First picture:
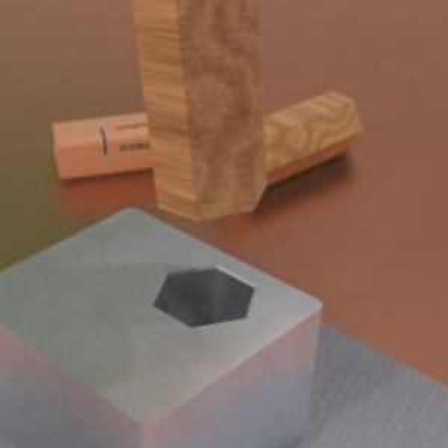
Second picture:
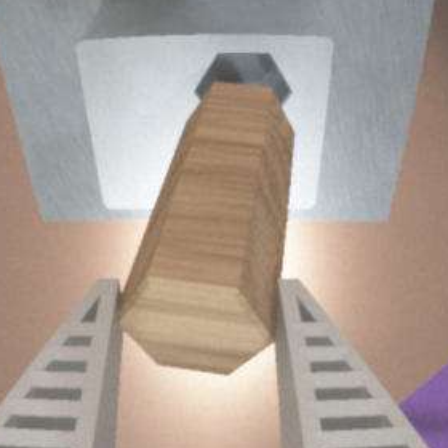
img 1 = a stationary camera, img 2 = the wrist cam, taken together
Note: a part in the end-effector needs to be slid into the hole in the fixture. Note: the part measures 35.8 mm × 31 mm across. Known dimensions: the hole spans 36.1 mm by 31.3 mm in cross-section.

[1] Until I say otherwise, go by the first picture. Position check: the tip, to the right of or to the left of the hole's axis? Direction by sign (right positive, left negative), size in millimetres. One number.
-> 2
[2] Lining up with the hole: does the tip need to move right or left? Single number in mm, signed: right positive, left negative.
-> -2
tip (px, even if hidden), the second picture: [240, 124]
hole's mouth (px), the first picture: [204, 294]
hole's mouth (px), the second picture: [243, 91]
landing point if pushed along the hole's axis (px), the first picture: [210, 286]
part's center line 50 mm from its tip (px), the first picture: [198, 37]
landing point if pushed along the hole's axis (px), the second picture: [238, 79]
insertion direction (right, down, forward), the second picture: [0.04, -0.74, 0.67]
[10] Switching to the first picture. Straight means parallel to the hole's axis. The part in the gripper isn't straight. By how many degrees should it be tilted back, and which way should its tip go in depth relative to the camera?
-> 5.3°, tip away from the camera
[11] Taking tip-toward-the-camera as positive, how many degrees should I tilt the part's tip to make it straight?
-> -5.3 degrees
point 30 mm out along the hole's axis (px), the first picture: [205, 217]
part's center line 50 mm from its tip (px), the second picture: [217, 224]
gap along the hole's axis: 34 mm
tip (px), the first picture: [213, 199]
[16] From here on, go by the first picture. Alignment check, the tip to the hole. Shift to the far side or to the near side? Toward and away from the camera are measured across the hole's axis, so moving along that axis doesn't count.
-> near side
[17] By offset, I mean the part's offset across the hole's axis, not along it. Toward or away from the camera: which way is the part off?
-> Away from the camera
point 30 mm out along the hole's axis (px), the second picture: [245, 132]
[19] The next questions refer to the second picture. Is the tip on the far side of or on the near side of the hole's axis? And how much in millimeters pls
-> near side, 5 mm
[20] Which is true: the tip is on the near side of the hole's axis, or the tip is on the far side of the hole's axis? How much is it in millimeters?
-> near side, 5 mm
